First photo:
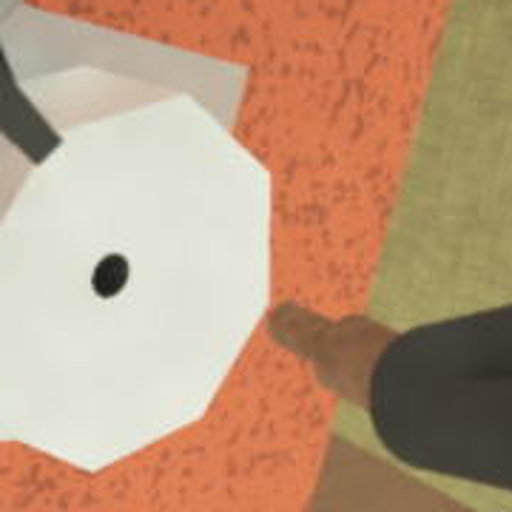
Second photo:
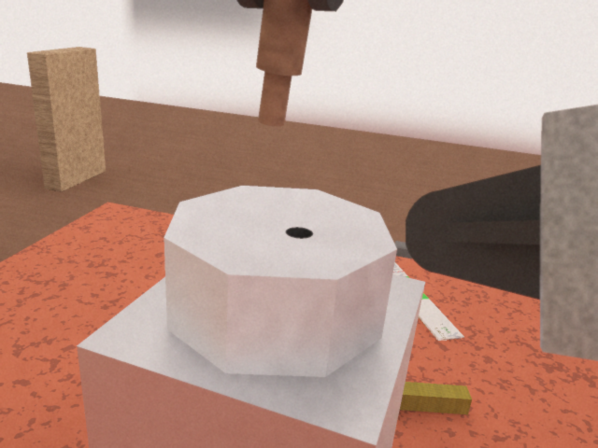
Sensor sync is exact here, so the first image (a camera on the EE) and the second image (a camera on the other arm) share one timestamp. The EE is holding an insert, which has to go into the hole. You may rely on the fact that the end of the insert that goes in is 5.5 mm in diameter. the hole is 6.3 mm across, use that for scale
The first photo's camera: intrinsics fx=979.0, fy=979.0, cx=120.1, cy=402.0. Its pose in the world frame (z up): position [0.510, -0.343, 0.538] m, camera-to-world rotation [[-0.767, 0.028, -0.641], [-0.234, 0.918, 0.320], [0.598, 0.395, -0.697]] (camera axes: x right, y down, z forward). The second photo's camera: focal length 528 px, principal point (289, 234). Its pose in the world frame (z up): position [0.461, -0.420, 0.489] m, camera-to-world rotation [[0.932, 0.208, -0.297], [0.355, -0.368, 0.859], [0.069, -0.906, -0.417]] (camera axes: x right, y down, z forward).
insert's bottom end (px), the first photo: (283, 322)
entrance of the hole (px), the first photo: (110, 275)
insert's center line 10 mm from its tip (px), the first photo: (341, 351)
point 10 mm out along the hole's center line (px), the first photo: (158, 300)
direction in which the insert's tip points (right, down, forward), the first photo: [-0.52, -0.38, 0.76]
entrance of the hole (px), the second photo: (299, 232)
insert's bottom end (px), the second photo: (271, 122)
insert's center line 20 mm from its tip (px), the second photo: (286, 19)
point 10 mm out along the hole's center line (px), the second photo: (302, 190)
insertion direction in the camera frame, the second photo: [-0.07, 0.91, 0.42]
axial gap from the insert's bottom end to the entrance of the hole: 24.3 mm
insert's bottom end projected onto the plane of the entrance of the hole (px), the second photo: (265, 229)
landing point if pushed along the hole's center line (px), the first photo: (156, 262)

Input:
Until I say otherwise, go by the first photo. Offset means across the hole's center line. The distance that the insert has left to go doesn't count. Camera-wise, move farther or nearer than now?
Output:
Nearer

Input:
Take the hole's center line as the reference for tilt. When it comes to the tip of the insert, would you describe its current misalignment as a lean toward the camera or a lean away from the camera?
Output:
Away

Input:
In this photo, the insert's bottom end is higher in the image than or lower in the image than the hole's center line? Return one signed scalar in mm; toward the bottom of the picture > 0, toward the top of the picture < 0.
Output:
-4.3

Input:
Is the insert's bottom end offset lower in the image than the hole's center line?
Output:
no

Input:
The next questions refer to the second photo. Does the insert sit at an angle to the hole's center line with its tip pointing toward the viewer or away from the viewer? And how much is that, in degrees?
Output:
away, 2.6°

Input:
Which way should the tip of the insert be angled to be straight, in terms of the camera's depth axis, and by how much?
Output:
Toward the camera, 2.6°
